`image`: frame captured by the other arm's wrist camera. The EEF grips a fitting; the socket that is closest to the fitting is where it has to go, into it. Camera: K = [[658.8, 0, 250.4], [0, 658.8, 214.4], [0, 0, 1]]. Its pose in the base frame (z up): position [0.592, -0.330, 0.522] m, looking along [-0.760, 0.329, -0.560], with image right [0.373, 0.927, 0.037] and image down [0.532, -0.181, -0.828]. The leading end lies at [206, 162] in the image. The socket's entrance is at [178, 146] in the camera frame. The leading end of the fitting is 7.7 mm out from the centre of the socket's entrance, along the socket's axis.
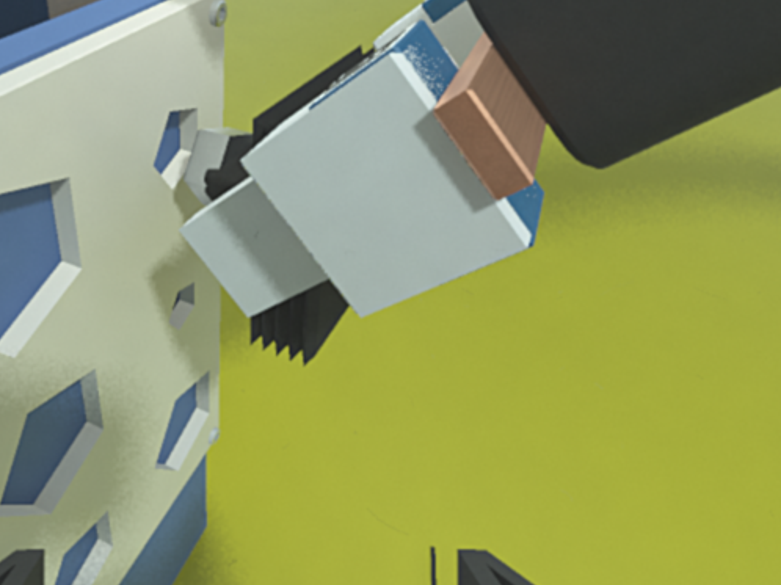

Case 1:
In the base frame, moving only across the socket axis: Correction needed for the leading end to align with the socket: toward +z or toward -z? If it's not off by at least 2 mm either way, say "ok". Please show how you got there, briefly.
Move toward the bottom of the picture ≈ -2.1 mm, along [0.36, -0.41, -0.84]
Move away from the viewer ≈ -2.7 mm, along [-0.56, 0.63, -0.54]
z: -2.1 × -0.84 + -2.7 × -0.54 = 3.2 mm
So: +z

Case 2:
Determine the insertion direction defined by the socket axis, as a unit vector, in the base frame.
[-0.75, -0.66, 0.00]

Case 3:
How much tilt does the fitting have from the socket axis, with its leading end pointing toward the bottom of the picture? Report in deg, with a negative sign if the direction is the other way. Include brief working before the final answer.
Leading end at [206, 162]
10 mm back along its center line: [238, 170]
If it were straight, that would be at [239, 171]
The difference has a component of 0.9 px toward the top of the picture
At about 3.85 px/mm, that's 0.9 / 3.85 = 0.2 mm
Its back end leans asin(0.2 / 10) = 1° that way, so its leading end points toward the bottom of the picture
So: 1

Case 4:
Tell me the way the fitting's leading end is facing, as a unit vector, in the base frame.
[-0.78, -0.63, -0.05]

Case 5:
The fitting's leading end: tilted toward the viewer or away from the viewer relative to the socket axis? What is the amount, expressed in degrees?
4° away

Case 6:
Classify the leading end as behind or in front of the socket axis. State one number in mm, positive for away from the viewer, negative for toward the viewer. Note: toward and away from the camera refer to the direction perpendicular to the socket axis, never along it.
2.7

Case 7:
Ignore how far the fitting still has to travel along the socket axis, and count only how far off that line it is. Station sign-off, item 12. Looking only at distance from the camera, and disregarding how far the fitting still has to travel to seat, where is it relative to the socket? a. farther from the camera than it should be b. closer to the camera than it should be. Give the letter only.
a

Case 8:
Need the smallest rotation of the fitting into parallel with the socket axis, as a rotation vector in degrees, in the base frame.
[-2, 2, 2]

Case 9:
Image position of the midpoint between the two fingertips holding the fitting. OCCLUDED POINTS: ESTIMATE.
[280, 199]

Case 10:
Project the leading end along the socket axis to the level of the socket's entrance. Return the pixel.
[181, 154]

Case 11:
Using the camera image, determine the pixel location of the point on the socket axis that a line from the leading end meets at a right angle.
[203, 153]
